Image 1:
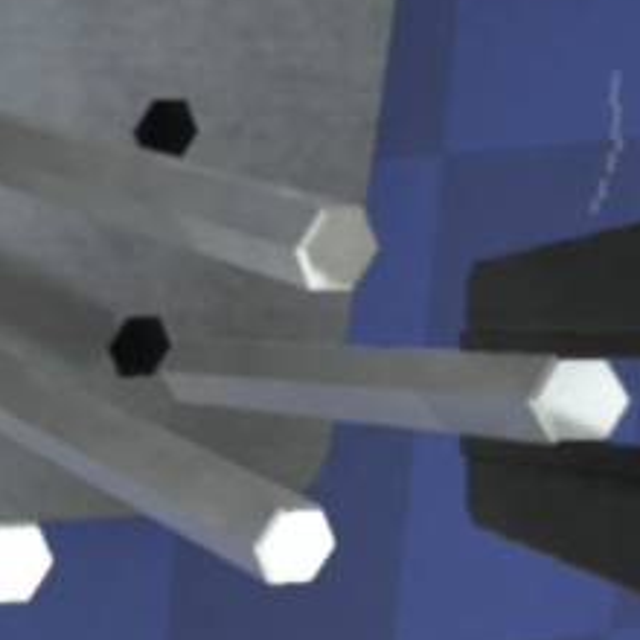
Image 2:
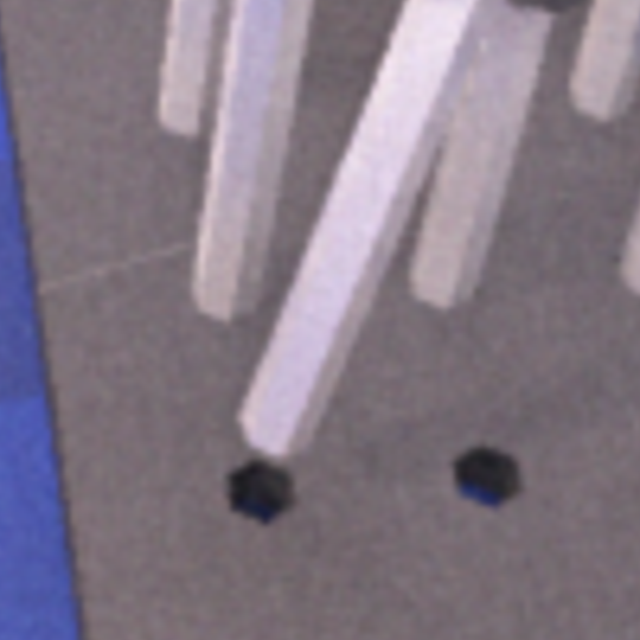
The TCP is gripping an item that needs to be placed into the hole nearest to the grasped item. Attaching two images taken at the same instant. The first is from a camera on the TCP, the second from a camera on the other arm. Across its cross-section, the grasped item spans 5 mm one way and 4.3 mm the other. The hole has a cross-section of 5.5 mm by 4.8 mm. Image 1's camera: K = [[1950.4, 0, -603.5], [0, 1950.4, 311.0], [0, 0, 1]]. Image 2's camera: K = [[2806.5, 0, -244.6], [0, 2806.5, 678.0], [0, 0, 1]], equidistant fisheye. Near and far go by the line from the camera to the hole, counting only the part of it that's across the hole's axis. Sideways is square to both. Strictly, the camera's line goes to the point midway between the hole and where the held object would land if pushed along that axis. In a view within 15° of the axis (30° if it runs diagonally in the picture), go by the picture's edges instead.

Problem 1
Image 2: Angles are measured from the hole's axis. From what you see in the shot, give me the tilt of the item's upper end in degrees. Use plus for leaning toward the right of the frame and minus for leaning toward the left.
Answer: 9°
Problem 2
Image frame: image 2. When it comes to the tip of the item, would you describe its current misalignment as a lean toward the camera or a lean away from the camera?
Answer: Toward
